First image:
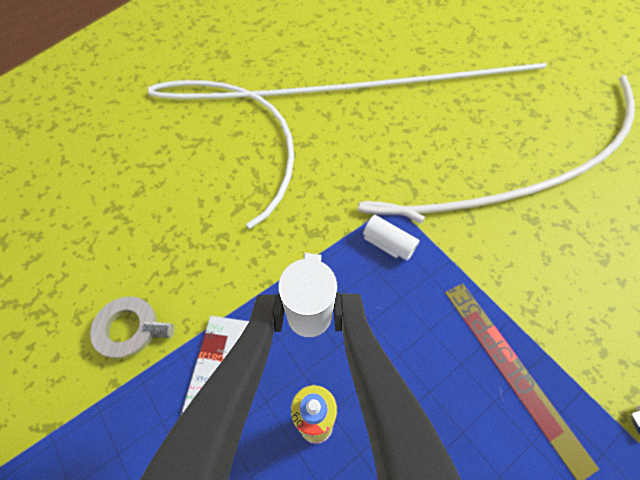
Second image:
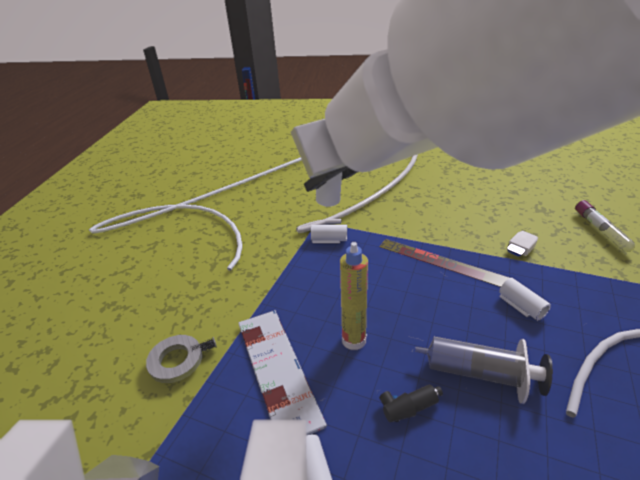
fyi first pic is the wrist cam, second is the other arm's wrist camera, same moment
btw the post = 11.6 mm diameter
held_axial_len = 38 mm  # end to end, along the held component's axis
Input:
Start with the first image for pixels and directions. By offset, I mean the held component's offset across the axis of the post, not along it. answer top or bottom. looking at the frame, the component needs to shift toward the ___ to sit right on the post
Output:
bottom
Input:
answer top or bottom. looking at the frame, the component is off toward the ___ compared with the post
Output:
top
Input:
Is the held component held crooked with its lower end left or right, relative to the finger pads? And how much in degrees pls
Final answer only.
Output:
Left, 1°
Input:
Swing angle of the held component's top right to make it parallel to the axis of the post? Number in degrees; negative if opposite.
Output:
-1
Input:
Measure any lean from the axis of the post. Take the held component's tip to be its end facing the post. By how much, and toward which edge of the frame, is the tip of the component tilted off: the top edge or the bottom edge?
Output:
6° toward the top edge
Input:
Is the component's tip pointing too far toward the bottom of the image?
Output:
No
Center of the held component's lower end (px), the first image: (309, 314)
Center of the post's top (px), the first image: (313, 405)
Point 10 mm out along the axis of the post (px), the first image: (312, 402)
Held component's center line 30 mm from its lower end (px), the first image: (308, 293)
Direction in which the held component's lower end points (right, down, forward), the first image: [-0.01, 0.40, 0.92]
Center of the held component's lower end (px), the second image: (328, 199)
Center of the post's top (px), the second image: (353, 243)
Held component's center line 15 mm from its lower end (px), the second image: (328, 181)
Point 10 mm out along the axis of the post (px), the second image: (353, 231)
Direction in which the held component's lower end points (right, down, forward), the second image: [-0.02, 0.75, 0.66]
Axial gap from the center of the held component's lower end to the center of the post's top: 20.6 mm
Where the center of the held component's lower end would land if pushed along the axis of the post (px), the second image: (329, 223)
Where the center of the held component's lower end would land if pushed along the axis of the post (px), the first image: (310, 330)
